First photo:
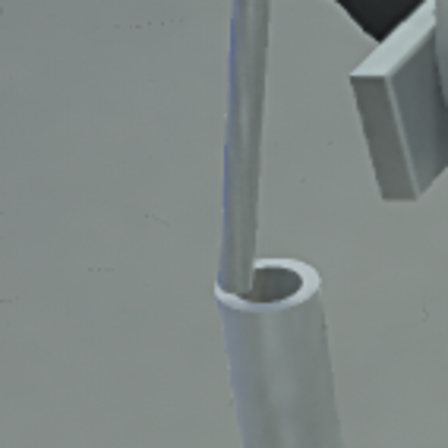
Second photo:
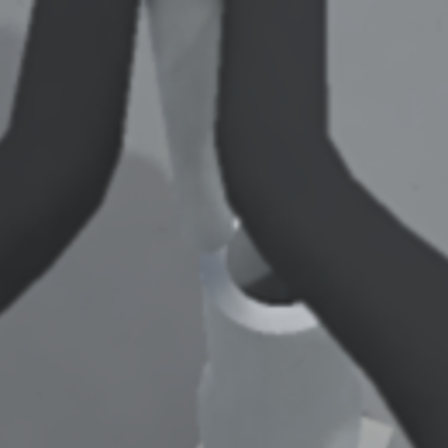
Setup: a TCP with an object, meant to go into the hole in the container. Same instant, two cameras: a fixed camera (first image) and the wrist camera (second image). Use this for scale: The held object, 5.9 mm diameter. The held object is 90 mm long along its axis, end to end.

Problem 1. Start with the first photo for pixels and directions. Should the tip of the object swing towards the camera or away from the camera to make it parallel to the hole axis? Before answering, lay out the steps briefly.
If it were straight, the object would be seen about 60° from end-on
It's seen about 55° from end-on
Its rear end leans 60 - 55 = 5° towards the camera, so its tip points away from the camera
Final answer: towards
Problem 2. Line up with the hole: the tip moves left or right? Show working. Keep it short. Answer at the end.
Tip at (235, 284), hole at (267, 284)
Gap along the axis ≈ 4.3 mm
Pushed straight in, it lands at (238, 306)
Its miss has a component of 31.8 px left
Scale that way ≈ 5.87 px/mm
Offset = 31.8 / 5.87 = 5.4 mm
Final answer: right
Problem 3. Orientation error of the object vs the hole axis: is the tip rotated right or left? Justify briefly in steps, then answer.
Tip at (235, 284)
50 mm back along its center line: (249, 24)
If it were straight, that would be at (192, 12)
The difference has a component of 54.9 px right
At about 6.42 px/mm, that's 54.9 / 6.42 = 8.6 mm
Its rear end leans asin(8.6 / 50) = 10° that way, so its tip points left
Final answer: left
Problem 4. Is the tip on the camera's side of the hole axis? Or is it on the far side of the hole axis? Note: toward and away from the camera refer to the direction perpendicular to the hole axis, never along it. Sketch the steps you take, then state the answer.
The first photo: tip at (235, 284), hole at (267, 284)
The second photo: tip at (207, 226), hole at (280, 255)
Let g be the gap along the axis, d the offset away from the first photo's camera, and s the offset to the right in the first photo
s ≈ -5.4 mm
In the first photo it looks 0.7 mm out along the axis: 0.86 g + 0.51 d = 0.7
In the second photo it looks -8.0 mm across the axis (right is positive): 0.85 d + 0.53 s = -8.0
Solving: g = 4.4 mm, d = -6.0 mm
Final answer: camera's side
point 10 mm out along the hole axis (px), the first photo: (260, 234)
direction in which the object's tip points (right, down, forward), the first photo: [-0.18, 0.75, 0.64]
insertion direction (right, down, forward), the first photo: [0.01, 0.79, 0.62]
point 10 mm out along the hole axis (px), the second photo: (280, 213)
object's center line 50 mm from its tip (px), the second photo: (189, 48)
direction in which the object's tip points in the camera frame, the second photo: [-0.03, 0.48, 0.87]
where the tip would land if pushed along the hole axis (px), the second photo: (209, 244)
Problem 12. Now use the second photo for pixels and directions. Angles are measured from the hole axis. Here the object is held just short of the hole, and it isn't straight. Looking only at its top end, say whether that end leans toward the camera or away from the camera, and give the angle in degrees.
Toward the camera, 11°
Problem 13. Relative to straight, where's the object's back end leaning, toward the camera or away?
It's leaning toward the camera.
